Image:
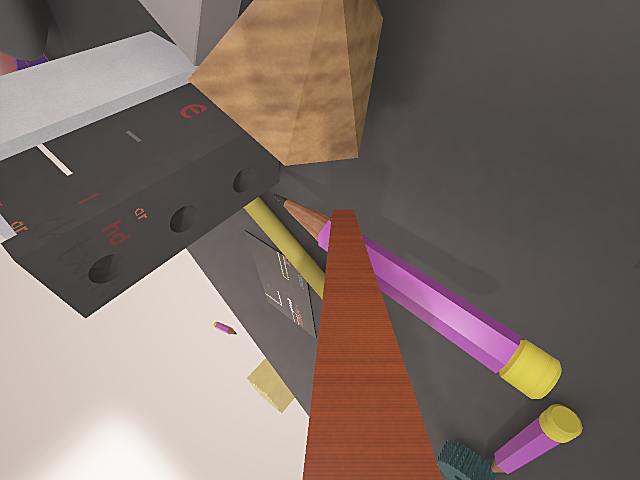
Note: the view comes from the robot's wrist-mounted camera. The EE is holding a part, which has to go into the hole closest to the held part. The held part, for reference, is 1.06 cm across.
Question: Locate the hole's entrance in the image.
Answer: (244, 180)
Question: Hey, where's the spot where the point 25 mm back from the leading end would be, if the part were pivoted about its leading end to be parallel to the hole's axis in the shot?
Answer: (330, 234)
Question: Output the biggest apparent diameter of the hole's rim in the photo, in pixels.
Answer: 28
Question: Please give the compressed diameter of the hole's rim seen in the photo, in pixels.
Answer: 17
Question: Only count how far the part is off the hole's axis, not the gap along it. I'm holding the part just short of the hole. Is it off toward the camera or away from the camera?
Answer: It's off toward the camera.
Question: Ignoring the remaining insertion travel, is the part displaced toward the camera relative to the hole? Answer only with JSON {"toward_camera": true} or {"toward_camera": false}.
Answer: {"toward_camera": true}
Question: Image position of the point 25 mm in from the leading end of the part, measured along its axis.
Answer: (328, 231)
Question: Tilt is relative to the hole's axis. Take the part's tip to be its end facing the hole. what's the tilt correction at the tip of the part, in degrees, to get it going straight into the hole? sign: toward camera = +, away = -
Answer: +6°
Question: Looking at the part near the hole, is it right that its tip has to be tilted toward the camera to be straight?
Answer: Yes
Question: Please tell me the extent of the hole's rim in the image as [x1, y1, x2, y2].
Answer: [233, 167, 254, 192]
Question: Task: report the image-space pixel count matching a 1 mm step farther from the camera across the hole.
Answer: 1.6
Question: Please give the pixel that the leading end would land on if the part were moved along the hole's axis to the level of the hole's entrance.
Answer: (236, 167)
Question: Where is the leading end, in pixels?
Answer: (274, 194)
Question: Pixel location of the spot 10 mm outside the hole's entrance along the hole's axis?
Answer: (262, 193)
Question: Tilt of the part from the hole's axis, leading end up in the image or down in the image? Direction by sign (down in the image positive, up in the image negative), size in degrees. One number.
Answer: 1
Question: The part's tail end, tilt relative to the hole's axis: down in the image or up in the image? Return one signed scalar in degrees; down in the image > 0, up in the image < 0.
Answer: -1
